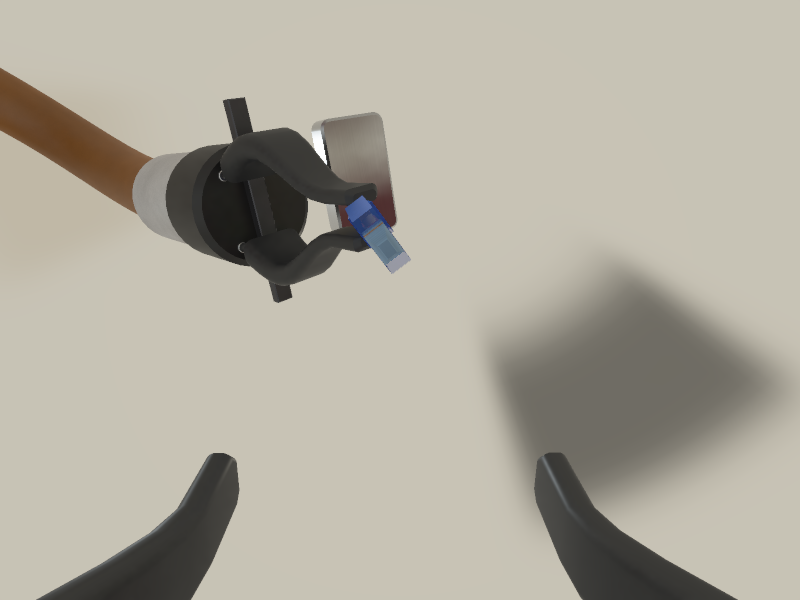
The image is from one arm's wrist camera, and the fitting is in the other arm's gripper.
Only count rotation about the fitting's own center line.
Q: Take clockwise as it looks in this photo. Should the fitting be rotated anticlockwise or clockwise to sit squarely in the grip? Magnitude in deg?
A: clockwise, 27 degrees
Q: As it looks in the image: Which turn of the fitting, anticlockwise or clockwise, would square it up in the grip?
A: clockwise
